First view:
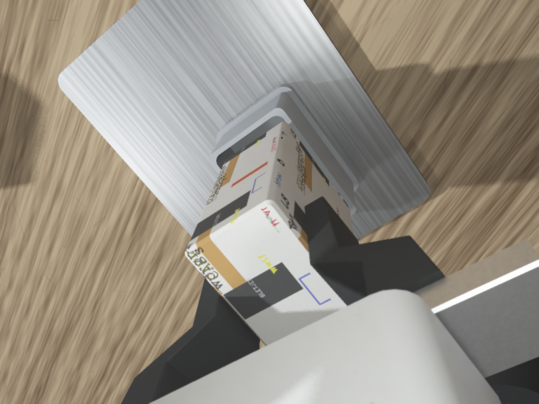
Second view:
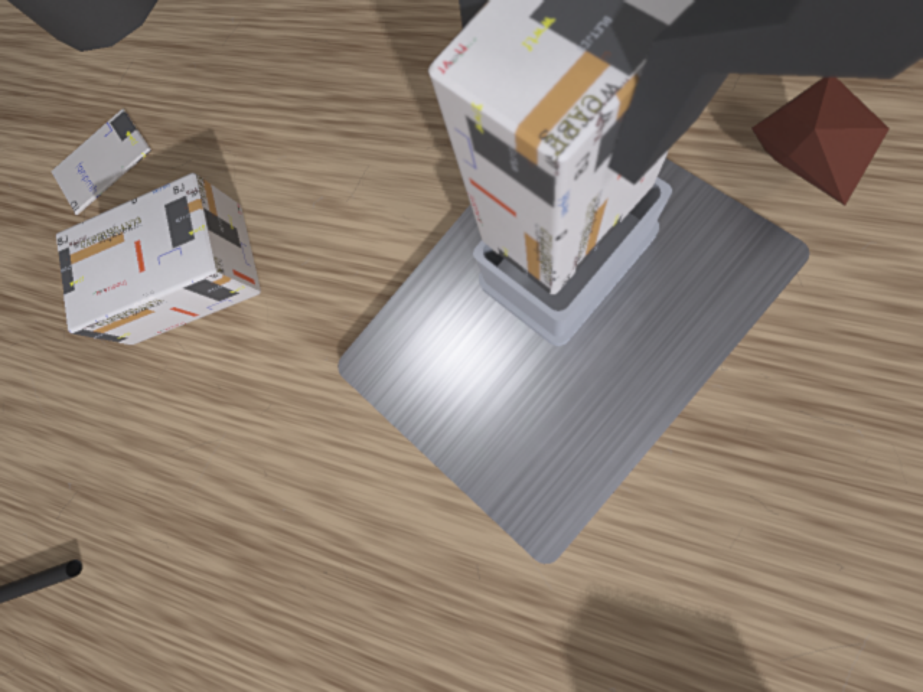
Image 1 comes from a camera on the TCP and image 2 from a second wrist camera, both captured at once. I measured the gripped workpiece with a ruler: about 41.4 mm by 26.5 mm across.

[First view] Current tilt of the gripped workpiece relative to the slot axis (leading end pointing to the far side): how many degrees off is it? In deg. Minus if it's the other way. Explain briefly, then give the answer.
If it were straight, the gripped workpiece would be seen about 24° from end-on
It's seen about 25° from end-on
Its tail end leans 25 - 24 = 1° to the far side, so its leading end points to the near side
So: -1
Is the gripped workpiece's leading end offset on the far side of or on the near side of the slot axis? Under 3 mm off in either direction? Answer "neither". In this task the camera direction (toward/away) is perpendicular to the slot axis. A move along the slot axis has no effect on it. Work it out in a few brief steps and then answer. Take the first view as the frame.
The first view: leading end at (288, 186), slot at (282, 184)
The second view: leading end at (565, 211), slot at (569, 222)
Let g be the gap along the axis, d the offset away from the first view's camera, and s the offset to the right in the first view
s ≈ 2.0 mm
In the first view it looks 0.2 mm out along the axis: 0.4 g + 0.91 d - 0.01 s = 0.2
In the second view it looks -1.3 mm across the axis (right is positive): 0.98 d - 0.18 s = -1.3
Solving: g = 2.7 mm, d = -1.0 mm
So: neither
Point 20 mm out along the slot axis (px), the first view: (277, 209)
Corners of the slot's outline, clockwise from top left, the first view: (212, 159), (278, 112), (351, 210), (286, 249)
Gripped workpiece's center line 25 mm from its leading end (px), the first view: (284, 220)
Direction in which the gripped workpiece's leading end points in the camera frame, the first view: [0.08, -0.44, 0.89]
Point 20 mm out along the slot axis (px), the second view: (573, 185)
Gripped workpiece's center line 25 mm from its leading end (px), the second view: (571, 156)
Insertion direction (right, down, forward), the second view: [0.19, 0.16, 0.97]
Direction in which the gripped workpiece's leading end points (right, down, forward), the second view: [0.18, 0.19, 0.97]
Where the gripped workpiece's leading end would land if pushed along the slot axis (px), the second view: (565, 216)
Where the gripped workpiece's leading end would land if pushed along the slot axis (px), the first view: (288, 183)
